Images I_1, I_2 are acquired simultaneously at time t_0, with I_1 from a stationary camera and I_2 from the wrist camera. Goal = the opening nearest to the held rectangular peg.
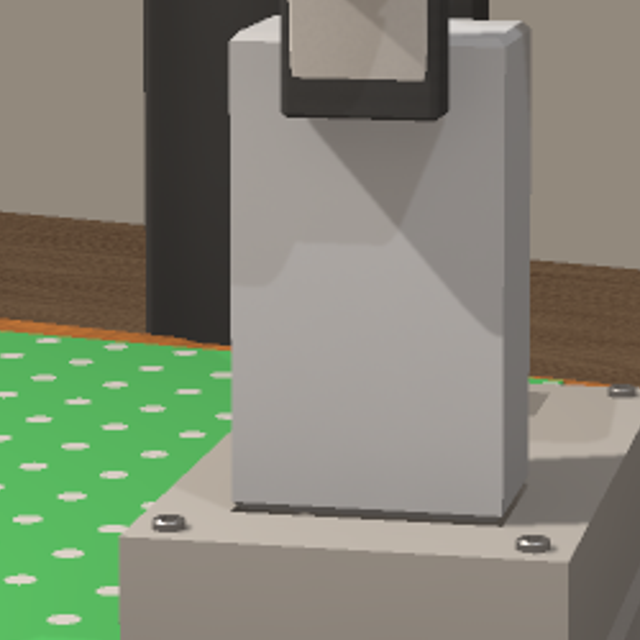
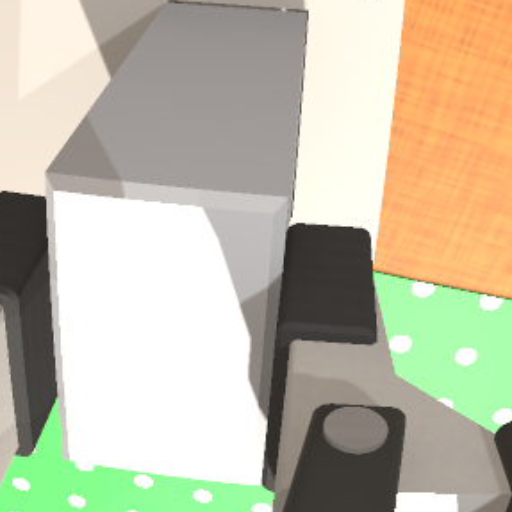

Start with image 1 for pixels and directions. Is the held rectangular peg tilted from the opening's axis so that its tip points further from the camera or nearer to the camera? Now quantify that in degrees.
0°
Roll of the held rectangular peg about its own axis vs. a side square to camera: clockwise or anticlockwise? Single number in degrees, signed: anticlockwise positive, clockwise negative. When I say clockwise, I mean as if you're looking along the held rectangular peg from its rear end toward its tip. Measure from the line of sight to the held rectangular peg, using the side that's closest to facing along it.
-12
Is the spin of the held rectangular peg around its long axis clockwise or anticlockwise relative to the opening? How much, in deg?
0°
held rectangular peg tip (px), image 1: [382, 496]
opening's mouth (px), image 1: [382, 497]
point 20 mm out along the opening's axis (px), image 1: [382, 359]
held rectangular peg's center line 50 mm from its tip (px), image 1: [382, 146]
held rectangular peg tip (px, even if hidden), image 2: [231, 113]
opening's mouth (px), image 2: [232, 113]
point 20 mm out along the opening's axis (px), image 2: [218, 162]
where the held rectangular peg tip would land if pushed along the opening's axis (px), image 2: [231, 113]
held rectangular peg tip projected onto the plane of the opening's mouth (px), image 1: [382, 497]
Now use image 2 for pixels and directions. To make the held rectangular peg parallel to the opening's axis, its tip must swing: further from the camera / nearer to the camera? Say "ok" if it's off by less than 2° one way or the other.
ok
